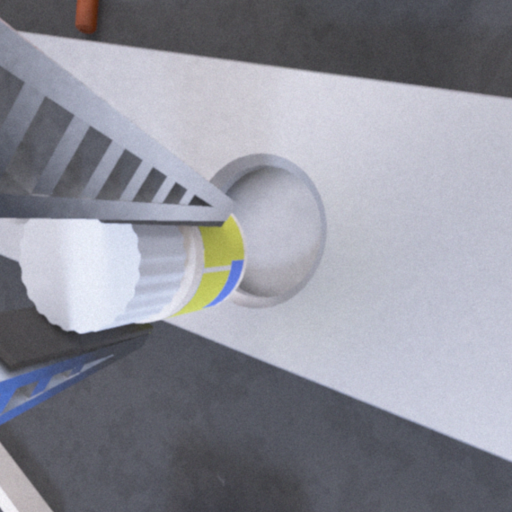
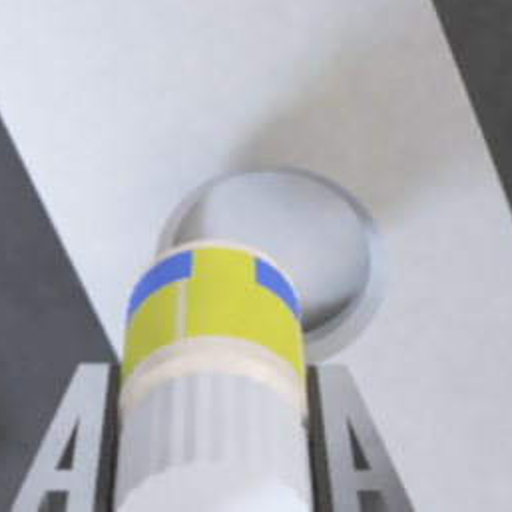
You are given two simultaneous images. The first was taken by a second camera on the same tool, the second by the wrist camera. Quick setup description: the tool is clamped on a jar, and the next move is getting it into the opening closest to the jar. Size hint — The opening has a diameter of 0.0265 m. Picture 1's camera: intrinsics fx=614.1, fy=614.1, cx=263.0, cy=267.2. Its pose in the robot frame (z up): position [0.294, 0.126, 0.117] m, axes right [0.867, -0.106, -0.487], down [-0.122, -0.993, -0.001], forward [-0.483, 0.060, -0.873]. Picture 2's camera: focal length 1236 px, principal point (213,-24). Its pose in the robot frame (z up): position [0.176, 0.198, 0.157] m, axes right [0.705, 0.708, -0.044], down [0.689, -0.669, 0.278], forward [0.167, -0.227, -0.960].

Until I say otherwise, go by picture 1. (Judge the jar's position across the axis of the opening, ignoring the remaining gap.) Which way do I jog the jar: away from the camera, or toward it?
toward
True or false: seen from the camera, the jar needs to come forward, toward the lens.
True
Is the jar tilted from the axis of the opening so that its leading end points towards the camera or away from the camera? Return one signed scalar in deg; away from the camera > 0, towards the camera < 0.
8
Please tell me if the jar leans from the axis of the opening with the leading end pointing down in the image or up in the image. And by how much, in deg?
up, 2 degrees
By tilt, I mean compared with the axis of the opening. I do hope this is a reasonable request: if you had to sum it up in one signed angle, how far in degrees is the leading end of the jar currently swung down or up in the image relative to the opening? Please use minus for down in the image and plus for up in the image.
+2°
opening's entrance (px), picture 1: (255,231)
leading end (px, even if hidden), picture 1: (200,252)
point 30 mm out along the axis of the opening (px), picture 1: (158,220)
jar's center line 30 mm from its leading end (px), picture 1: (102,258)
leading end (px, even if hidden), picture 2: (213,299)
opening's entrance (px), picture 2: (270,270)
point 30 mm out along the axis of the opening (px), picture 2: (270,411)
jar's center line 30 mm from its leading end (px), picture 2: (213,491)
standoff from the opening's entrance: 10.4 mm
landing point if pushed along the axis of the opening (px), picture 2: (216,257)
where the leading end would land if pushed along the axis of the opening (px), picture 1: (230,253)
